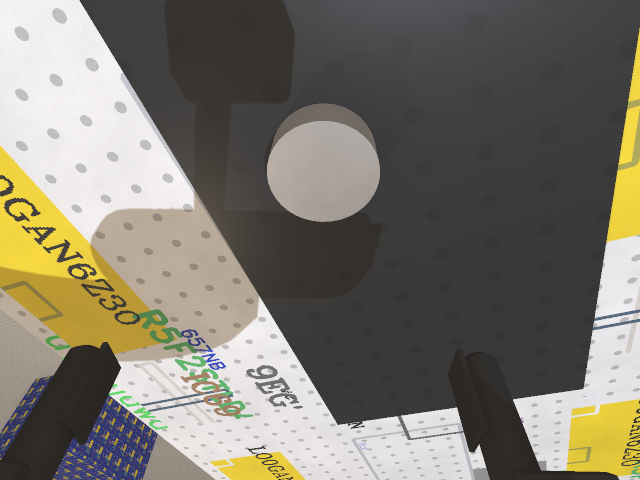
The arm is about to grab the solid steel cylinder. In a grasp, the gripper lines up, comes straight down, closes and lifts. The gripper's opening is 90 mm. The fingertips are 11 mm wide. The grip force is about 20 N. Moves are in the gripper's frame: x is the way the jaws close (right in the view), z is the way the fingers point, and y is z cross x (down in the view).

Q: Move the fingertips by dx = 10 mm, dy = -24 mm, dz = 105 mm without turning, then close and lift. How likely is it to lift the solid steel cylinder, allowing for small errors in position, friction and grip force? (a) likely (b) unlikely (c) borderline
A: c
